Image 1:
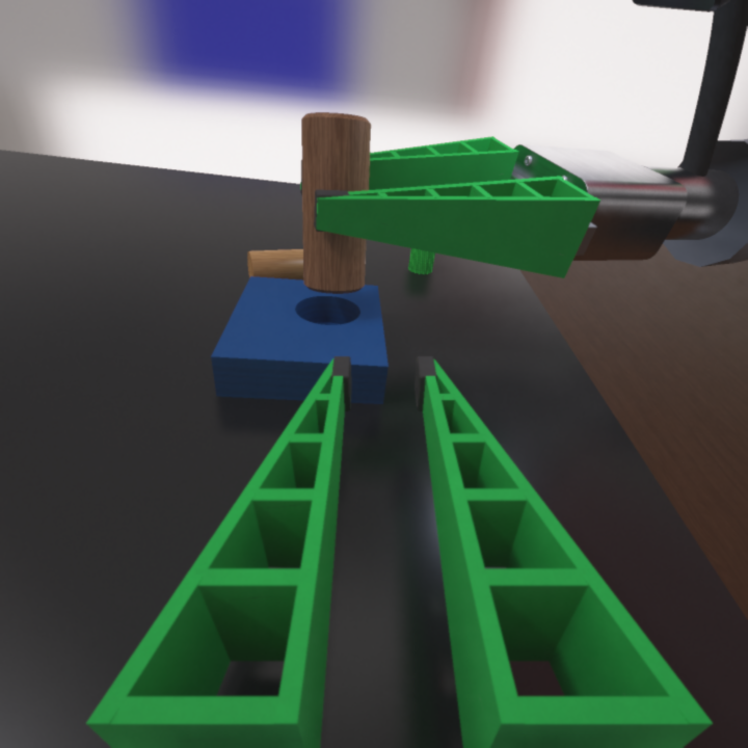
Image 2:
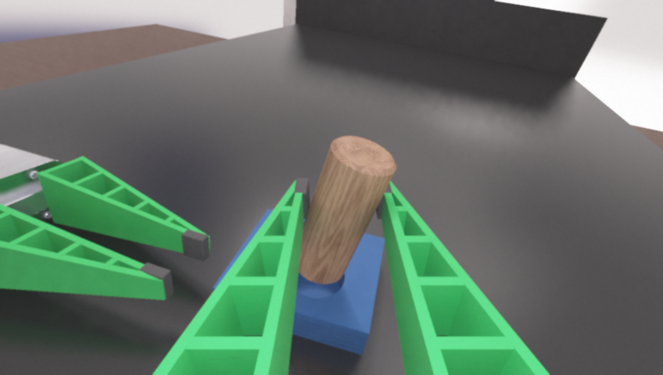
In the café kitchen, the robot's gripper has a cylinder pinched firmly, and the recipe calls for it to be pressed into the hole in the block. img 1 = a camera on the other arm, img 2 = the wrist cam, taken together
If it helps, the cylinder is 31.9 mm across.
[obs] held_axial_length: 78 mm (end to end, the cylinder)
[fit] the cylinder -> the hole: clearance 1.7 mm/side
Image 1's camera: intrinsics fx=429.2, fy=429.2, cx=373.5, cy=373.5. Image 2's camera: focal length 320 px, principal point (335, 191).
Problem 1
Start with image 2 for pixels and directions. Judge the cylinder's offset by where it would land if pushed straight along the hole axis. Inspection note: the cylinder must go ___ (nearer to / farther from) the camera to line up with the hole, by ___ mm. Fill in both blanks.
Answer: Farther from, 2.8 mm

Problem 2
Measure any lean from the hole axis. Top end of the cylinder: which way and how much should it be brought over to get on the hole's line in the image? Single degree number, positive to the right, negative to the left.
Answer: -11°

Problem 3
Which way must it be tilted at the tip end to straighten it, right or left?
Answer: right
